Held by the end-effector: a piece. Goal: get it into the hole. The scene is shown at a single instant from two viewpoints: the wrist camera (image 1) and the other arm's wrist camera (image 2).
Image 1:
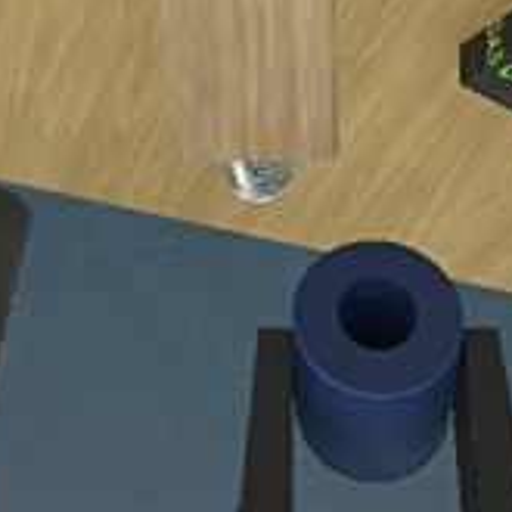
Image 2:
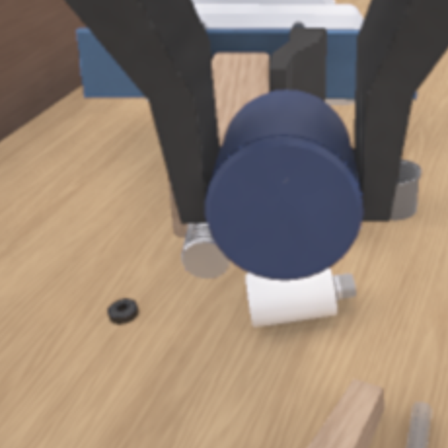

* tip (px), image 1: (259,173)
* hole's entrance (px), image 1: (377,313)
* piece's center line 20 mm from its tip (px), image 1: (256,102)
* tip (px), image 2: (205,260)
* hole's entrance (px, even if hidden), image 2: (286,152)
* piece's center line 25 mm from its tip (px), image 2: (219,194)
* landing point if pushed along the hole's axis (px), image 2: (204,262)
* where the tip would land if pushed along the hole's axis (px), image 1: (259,176)
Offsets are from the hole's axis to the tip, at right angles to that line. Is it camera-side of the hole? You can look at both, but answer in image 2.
No.
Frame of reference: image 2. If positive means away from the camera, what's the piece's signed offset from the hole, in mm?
+25.5 mm
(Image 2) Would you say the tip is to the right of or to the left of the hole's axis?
left
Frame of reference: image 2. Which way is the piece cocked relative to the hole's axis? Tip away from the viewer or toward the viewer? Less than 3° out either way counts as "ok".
away
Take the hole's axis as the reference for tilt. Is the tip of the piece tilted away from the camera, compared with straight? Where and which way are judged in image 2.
Yes
